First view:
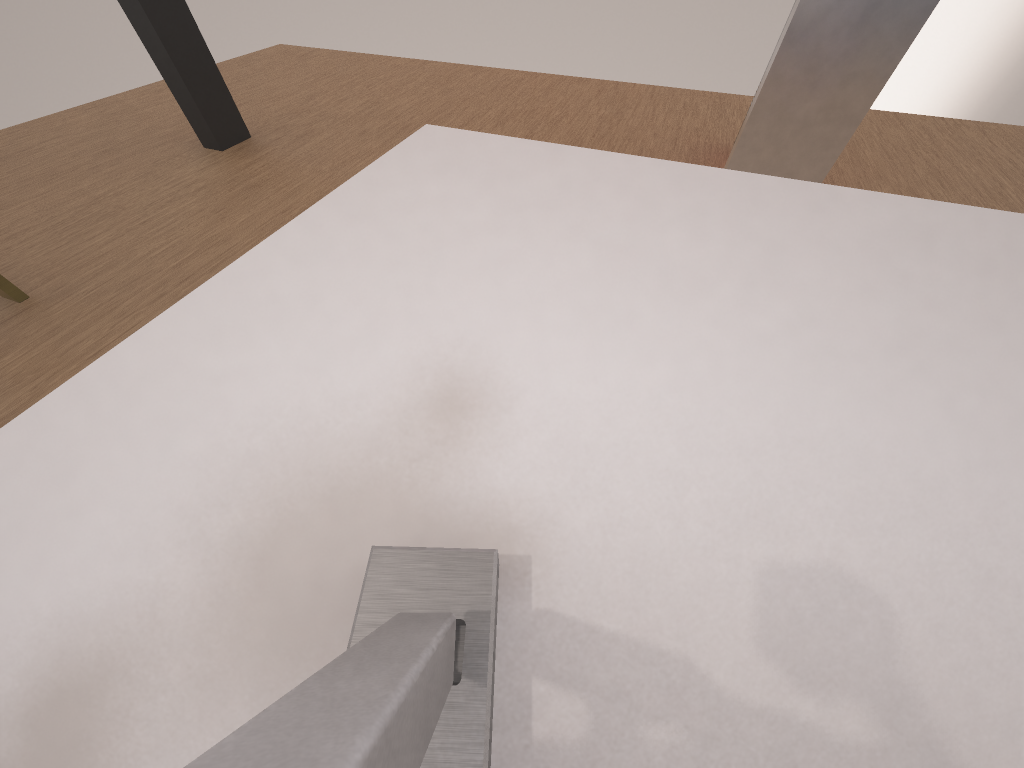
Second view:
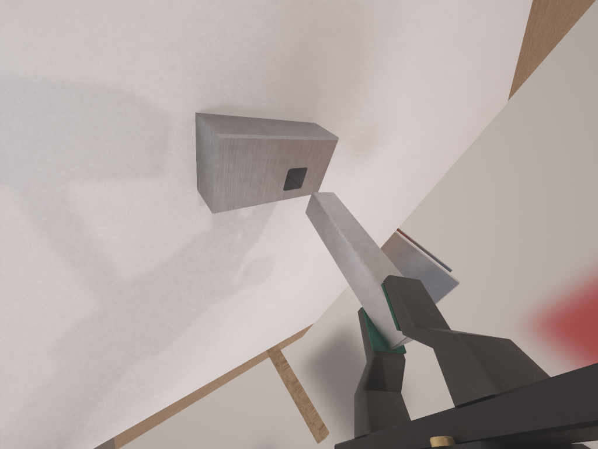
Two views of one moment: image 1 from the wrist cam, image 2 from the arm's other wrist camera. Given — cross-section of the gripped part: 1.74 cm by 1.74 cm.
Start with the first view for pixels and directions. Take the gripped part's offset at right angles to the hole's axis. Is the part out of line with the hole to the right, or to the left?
right

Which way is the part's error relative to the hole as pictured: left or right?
Right

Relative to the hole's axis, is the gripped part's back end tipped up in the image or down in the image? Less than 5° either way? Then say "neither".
Down

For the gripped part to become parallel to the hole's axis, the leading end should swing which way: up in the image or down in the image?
Down

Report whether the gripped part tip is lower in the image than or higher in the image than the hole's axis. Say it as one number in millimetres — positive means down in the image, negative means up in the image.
1

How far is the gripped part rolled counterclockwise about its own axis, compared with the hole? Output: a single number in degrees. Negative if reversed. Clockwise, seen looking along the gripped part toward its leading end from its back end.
2
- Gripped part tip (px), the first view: [423, 649]
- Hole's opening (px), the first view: [436, 650]
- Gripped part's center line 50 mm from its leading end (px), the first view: [347, 749]
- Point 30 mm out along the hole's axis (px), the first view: [419, 646]
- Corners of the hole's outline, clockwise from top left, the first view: [414, 617], [466, 619], [460, 685], [404, 684]
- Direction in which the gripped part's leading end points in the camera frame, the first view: [0.00, 0.37, 0.93]
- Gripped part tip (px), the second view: [319, 203]
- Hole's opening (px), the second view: [295, 179]
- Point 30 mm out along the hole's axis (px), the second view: [321, 202]
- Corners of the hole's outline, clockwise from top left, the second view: [288, 168], [308, 167], [301, 188], [282, 191]
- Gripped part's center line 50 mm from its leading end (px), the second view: [361, 261]
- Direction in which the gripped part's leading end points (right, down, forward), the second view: [-0.37, -0.67, 0.65]
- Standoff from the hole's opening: 29 mm
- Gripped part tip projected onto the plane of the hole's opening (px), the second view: [294, 180]
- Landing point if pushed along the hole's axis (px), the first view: [438, 652]

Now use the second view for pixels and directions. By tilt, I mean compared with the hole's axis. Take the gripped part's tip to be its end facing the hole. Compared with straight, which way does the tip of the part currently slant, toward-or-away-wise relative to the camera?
Away from the camera

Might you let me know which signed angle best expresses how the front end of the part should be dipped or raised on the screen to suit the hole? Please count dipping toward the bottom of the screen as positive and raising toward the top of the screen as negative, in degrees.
+9°

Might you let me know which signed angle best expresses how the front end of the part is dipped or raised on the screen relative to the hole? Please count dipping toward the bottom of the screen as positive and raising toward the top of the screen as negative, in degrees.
-9°
